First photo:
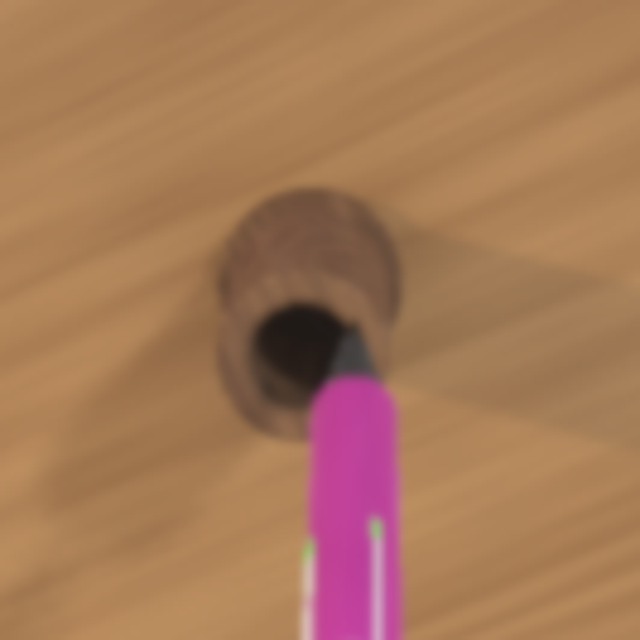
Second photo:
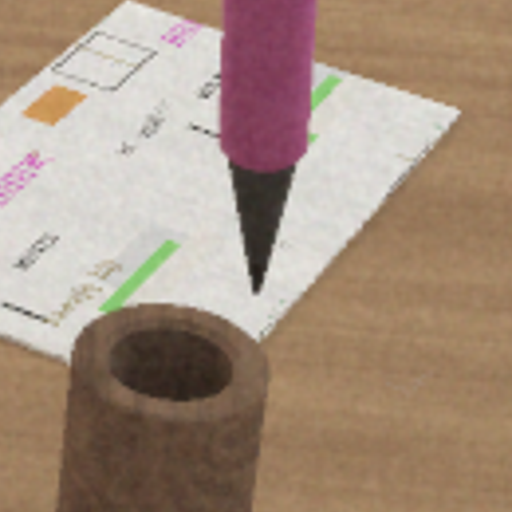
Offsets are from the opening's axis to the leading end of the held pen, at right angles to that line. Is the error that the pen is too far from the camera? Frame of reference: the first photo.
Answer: No
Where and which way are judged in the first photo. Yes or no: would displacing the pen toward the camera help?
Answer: No
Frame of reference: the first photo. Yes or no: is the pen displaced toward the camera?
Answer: Yes
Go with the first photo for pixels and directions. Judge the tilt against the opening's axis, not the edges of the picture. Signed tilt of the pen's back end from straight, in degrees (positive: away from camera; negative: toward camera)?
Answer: +11°
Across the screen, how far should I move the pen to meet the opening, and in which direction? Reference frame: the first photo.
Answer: 5.7 mm to the left
